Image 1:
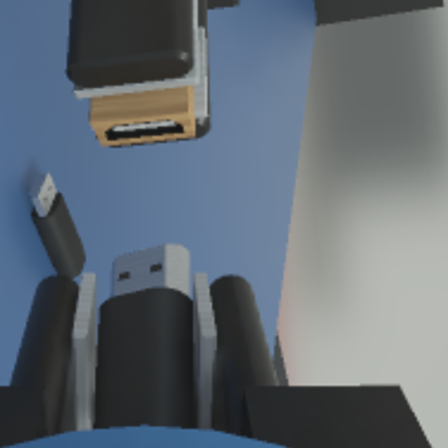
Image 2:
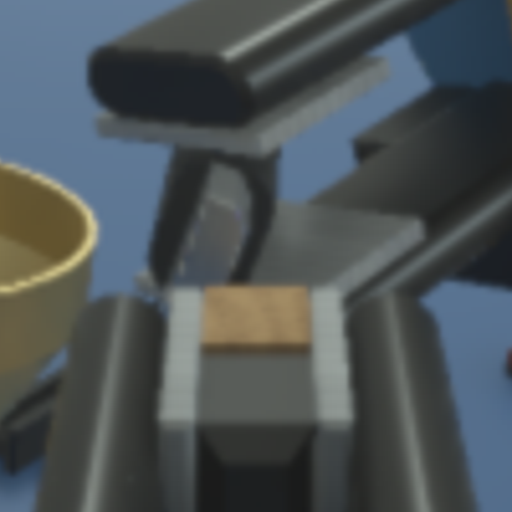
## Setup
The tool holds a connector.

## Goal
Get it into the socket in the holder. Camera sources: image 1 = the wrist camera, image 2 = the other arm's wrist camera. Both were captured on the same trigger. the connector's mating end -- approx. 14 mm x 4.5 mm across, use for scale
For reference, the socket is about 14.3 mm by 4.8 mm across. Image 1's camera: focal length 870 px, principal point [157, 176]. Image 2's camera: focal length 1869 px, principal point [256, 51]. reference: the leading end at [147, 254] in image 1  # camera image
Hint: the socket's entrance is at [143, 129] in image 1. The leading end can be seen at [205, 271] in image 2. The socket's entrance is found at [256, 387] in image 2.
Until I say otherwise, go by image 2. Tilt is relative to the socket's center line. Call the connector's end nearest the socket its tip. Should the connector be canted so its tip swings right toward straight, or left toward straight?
Right
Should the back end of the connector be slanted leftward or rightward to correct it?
It should be slanted leftward.
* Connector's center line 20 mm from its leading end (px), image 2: [217, 192]
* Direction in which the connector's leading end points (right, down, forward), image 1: [0.02, -0.84, 0.54]
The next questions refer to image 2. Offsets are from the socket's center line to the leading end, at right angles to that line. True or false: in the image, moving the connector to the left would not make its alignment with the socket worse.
False
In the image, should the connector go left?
No
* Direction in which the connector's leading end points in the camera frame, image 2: [-0.03, 0.29, -0.96]
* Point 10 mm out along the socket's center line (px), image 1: [142, 177]
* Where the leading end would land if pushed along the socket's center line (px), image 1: [148, 143]
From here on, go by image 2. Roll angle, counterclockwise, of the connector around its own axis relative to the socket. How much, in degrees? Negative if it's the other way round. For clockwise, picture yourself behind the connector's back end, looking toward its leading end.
20
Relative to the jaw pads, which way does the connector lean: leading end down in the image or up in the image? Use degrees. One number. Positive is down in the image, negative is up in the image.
-1
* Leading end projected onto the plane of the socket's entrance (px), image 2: [198, 387]
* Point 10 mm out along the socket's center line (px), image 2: [256, 332]
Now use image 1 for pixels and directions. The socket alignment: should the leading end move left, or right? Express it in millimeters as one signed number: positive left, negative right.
1
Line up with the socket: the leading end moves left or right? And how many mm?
1 mm left
